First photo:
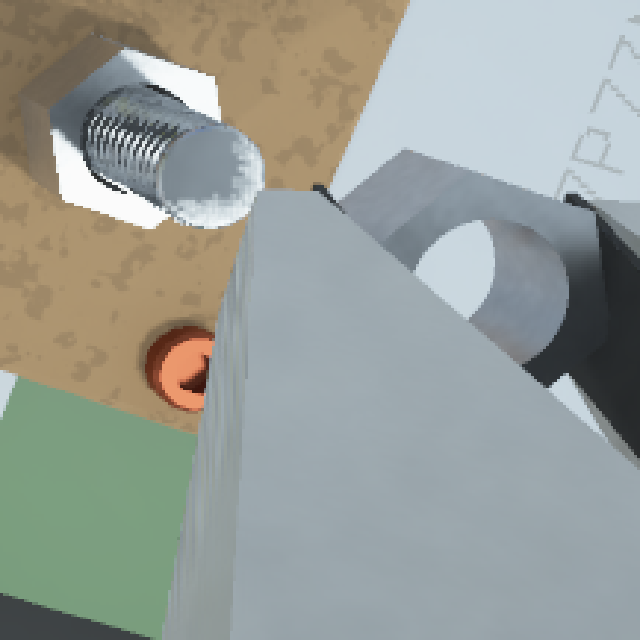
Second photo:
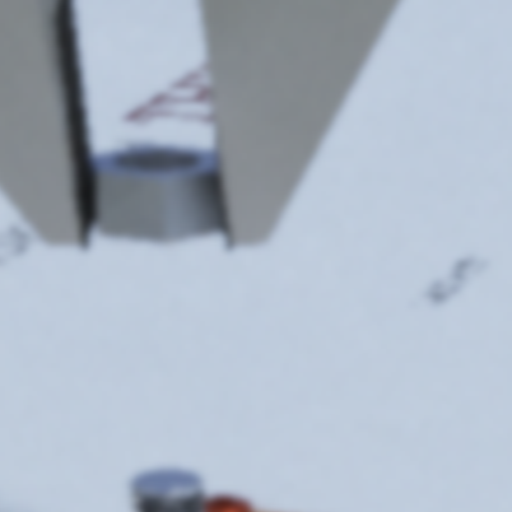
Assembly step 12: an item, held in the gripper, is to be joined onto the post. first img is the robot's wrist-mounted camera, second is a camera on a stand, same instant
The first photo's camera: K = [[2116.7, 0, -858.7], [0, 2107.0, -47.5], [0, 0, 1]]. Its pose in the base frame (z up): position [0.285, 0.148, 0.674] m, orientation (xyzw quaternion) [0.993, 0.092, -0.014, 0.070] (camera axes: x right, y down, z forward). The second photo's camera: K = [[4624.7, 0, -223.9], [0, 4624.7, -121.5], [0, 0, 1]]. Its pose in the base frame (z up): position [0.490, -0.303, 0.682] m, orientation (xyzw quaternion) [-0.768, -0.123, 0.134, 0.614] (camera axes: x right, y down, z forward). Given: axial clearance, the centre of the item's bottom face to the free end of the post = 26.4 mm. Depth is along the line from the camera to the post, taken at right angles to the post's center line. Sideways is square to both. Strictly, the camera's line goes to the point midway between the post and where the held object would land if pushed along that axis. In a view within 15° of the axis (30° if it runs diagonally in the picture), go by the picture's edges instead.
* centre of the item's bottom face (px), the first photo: (418, 266)
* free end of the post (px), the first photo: (212, 178)
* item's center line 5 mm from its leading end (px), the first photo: (469, 288)
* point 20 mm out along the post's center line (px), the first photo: (359, 255)
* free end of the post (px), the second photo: (166, 480)
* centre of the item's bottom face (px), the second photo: (158, 226)
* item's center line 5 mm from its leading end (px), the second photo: (158, 178)
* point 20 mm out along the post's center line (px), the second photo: (159, 291)
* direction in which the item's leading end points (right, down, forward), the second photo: [0.03, 0.98, 0.18]
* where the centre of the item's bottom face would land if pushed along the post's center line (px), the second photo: (168, 476)
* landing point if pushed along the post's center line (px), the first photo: (215, 162)
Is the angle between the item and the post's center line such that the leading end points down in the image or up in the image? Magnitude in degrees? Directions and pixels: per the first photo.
2° down
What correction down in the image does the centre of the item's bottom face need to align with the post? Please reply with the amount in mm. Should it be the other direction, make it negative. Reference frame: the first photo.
1.1
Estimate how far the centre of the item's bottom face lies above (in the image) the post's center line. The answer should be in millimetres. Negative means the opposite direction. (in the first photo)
1.1
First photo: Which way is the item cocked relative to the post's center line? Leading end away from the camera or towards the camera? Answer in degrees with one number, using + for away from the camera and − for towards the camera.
0
